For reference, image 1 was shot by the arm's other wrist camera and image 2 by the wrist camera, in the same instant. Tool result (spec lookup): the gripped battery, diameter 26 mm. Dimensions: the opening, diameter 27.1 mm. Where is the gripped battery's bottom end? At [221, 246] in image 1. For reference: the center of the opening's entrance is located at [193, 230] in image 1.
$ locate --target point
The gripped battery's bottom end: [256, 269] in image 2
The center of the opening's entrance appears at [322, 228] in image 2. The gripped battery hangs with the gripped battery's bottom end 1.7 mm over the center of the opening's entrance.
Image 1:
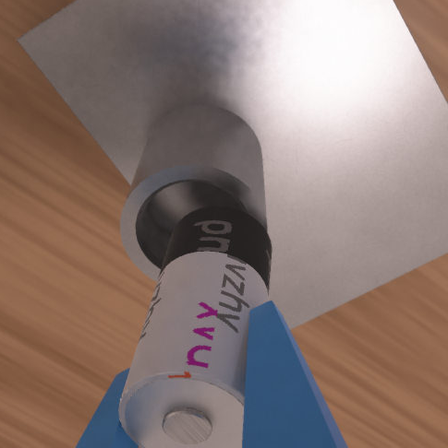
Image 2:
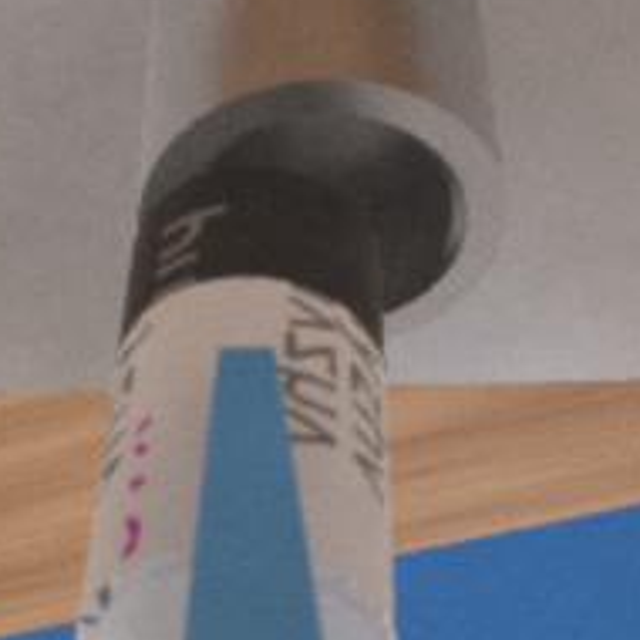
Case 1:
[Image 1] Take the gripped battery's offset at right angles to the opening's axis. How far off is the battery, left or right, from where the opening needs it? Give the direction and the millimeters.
7.4 mm right
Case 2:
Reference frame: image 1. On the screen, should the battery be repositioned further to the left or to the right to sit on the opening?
It should be repositioned further to the left.
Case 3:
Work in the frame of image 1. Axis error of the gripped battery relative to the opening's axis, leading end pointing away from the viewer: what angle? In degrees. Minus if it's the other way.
-5.8
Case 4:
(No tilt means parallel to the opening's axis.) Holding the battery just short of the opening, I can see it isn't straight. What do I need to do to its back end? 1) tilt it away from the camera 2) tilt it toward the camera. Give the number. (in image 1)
2
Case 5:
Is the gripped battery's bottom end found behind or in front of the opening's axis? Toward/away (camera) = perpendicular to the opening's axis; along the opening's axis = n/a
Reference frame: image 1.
Behind
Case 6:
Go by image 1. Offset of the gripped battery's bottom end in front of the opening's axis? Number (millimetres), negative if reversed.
-3.0
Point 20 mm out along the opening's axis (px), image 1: [187, 279]
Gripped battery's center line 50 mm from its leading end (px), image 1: [187, 422]
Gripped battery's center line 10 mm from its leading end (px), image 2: [252, 333]
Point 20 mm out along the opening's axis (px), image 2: [327, 378]
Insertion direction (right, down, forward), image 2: [0.00, -0.82, 0.57]
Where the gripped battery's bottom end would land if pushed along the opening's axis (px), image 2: [256, 258]
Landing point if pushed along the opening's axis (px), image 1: [221, 243]
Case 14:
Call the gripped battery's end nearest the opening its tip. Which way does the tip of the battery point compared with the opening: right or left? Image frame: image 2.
Right
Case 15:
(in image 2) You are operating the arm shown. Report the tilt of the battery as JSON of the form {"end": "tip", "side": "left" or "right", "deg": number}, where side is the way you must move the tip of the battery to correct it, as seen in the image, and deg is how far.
{"end": "tip", "side": "left", "deg": 1.7}
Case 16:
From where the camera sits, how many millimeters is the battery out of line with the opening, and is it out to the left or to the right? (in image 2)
6.9 mm, to the left
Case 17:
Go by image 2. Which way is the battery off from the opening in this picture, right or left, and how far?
Left, 6.9 mm
